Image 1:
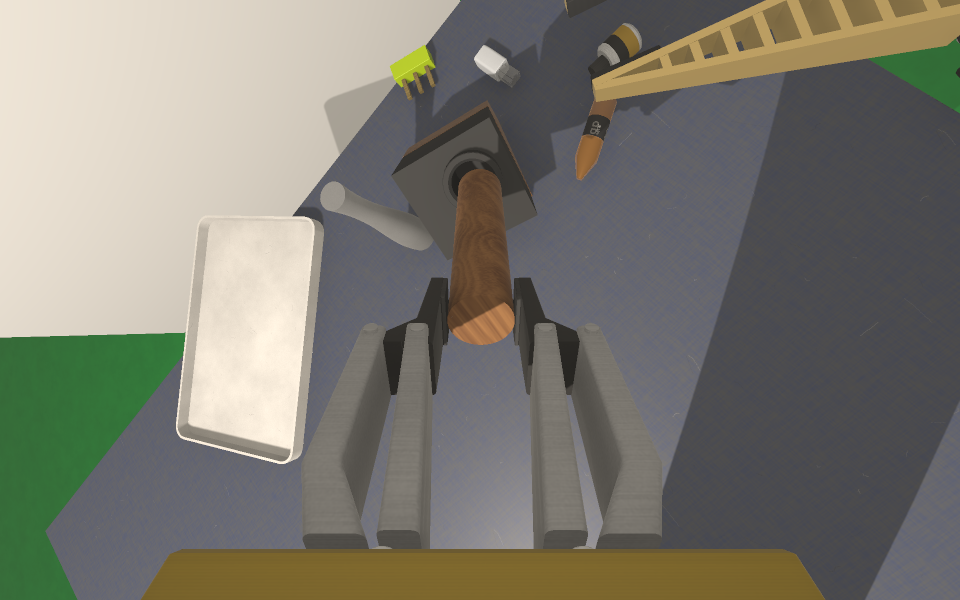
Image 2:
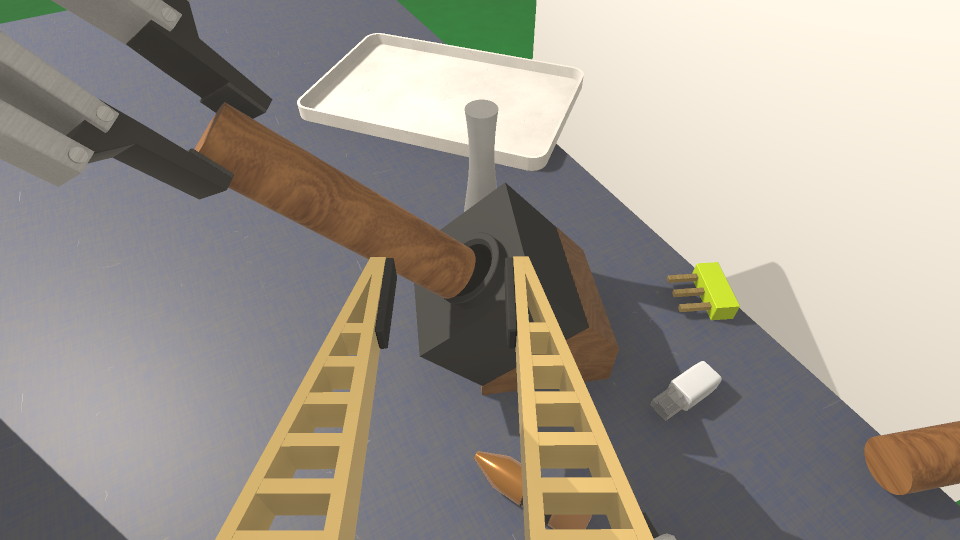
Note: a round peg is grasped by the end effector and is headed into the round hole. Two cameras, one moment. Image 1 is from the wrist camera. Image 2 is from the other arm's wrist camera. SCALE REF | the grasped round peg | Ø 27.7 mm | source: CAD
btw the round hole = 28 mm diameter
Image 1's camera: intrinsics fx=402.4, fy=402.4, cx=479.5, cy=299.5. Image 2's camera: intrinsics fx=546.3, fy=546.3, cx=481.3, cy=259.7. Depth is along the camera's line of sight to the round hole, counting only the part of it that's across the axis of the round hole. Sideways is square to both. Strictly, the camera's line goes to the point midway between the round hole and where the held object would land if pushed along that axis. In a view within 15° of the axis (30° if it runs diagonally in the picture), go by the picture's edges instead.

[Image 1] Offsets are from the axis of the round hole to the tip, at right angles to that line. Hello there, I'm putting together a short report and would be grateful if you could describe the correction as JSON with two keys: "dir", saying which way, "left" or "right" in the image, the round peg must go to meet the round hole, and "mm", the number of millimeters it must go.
{"dir": "left", "mm": 5}
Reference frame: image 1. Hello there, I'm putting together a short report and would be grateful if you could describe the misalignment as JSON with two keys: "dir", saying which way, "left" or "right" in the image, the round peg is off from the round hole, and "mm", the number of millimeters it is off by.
{"dir": "right", "mm": 5}
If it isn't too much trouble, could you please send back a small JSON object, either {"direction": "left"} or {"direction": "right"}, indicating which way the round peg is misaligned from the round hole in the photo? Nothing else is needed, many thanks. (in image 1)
{"direction": "right"}
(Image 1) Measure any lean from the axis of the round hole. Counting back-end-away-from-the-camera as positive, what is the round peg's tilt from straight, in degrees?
7 degrees
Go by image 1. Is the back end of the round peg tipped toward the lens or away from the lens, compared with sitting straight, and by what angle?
Away from the lens, 7°
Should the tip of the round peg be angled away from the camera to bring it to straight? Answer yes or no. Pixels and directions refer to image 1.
yes
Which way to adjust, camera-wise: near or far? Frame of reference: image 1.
Near.
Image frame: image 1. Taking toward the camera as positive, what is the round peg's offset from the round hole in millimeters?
-3 mm
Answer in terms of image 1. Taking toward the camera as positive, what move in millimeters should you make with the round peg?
3 mm
